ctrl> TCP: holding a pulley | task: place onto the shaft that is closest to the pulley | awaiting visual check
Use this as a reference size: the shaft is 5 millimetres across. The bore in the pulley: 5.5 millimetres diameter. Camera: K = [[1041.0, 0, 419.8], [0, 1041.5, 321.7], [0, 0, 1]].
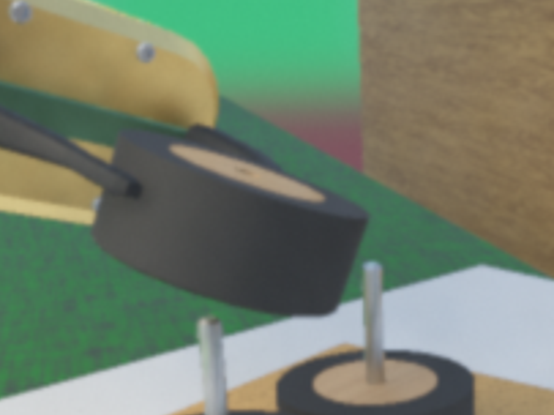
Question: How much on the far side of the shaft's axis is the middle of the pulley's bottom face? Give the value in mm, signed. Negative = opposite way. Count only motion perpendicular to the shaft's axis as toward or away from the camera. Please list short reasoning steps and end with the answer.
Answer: Bottom at [217, 271], shaft at [208, 317]
Gap along the axis ≈ 10.8 mm
Pushed straight on, it lands at [221, 322]
Its miss has a component of 5.1 px towards the camera
Scale that way ≈ 1.37 px/mm
Offset = 5.1 / 1.37 = 3.7 mm
Final answer: -3.7
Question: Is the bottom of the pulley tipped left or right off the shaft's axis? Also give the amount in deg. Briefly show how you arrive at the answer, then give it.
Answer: Bottom at [217, 271]
20 mm back along its center line: [246, 178]
If it were straight, that would be at [209, 173]
The difference has a component of 37.3 px right
At about 5.09 px/mm, that's 37.3 / 5.09 = 7.3 mm
Its back end leans asin(7.3 / 20) = 21° that way, so its bottom points left
Final answer: left, 21°
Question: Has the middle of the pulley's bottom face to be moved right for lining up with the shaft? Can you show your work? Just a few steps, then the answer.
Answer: Bottom at [217, 271], shaft at [208, 317]
Gap along the axis ≈ 10.8 mm
Pushed straight on, it lands at [221, 322]
Its miss has a component of 11.9 px right
Scale that way ≈ 4.89 px/mm
Offset = 11.9 / 4.89 = 2.4 mm
Final answer: no
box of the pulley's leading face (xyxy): [89, 226, 337, 320]
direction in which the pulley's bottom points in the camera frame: [-0.34, 0.92, 0.19]
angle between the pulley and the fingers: 90°
